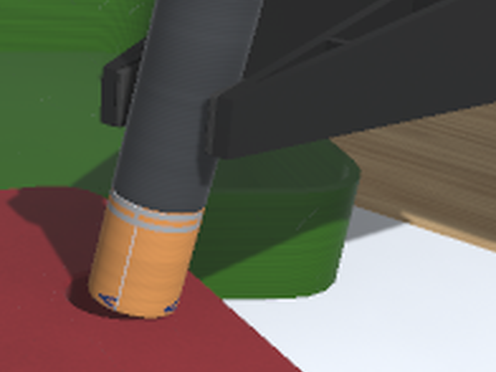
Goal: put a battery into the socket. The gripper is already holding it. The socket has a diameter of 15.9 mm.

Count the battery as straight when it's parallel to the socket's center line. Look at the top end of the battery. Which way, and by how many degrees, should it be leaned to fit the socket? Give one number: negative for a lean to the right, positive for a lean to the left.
+5.6°
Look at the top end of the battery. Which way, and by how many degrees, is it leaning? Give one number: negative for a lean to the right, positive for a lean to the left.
-5.6°
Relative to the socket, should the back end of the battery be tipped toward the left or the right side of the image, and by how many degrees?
Toward the left side, 5.6 degrees
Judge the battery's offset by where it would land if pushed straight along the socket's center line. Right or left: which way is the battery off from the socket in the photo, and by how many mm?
Right, 3 mm
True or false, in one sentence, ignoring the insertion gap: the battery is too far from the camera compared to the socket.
False, it is not too far from the camera.
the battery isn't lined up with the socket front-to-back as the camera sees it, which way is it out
forward, toward the camera
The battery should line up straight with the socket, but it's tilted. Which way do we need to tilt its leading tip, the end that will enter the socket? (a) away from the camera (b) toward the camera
a
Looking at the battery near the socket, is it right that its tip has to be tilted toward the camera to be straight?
No
